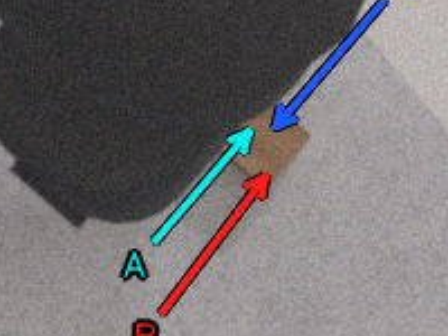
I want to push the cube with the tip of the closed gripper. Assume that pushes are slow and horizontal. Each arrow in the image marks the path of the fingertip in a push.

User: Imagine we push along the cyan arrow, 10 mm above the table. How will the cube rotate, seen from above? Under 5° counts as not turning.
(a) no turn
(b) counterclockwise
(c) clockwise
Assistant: c
